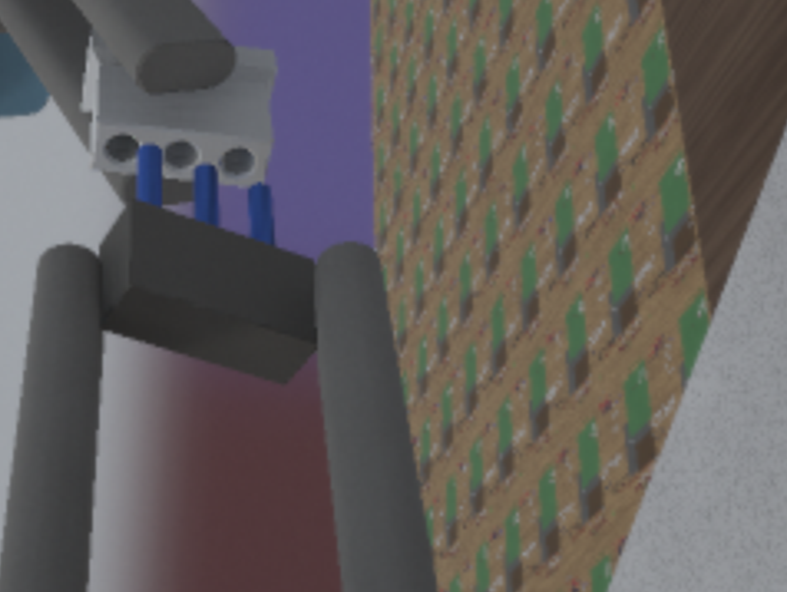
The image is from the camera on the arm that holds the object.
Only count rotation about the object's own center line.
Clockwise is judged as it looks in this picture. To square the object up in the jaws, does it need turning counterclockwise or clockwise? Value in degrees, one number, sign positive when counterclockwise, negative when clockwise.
+27

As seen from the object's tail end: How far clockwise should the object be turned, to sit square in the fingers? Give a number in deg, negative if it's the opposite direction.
-27

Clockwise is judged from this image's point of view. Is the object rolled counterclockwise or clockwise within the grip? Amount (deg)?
27° clockwise

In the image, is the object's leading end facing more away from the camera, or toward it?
Away

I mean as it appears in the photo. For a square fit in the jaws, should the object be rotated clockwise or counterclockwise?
Counterclockwise
